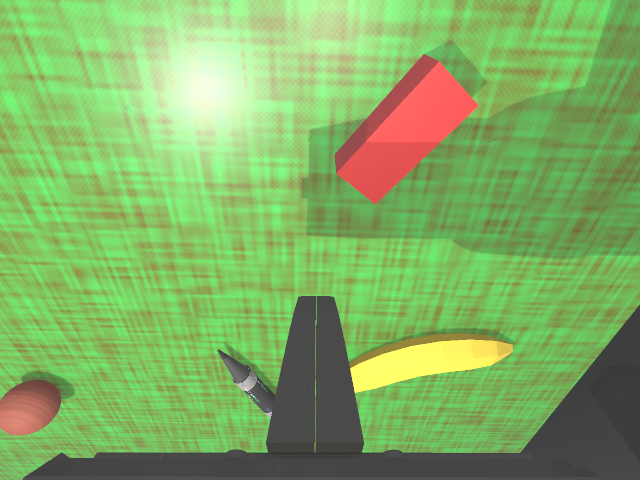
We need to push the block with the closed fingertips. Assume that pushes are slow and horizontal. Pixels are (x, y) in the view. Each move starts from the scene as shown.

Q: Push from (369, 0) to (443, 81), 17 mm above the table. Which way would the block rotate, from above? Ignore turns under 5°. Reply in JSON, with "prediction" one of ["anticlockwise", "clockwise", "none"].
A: {"prediction": "clockwise"}

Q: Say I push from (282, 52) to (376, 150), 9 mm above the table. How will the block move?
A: It slides, and turns counterclockwise by about 35° (seen from above).

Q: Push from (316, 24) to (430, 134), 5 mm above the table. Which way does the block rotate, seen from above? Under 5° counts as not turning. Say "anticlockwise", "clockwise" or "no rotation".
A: clockwise
